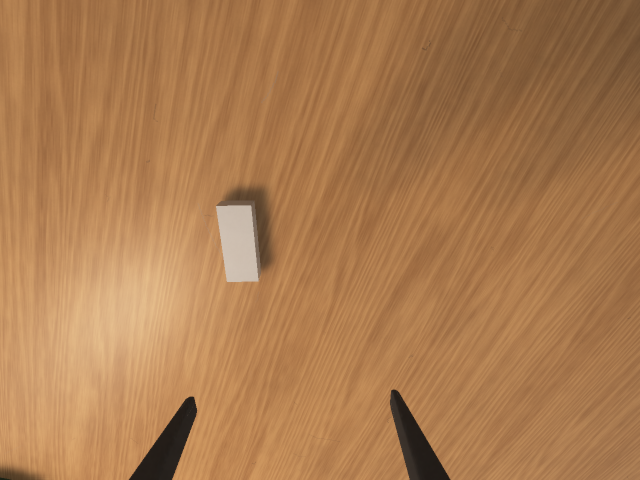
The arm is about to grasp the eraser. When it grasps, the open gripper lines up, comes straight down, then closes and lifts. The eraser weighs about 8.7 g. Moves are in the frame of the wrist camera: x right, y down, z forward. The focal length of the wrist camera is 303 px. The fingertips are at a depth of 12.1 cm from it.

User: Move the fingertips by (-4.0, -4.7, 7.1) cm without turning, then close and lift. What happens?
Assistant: It's held firmly, and lifts cleanly.

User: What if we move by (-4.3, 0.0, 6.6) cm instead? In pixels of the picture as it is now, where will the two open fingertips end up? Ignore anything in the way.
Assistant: (169, 345) and (295, 341)

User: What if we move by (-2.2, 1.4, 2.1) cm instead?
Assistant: (166, 410) and (332, 404)

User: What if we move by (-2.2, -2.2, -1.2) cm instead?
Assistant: (121, 360) and (337, 353)

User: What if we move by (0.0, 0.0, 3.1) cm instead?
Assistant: (221, 370) and (376, 365)

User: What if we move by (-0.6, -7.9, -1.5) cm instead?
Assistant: (161, 201) and (383, 196)

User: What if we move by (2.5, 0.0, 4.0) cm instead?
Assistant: (274, 363) and (420, 358)
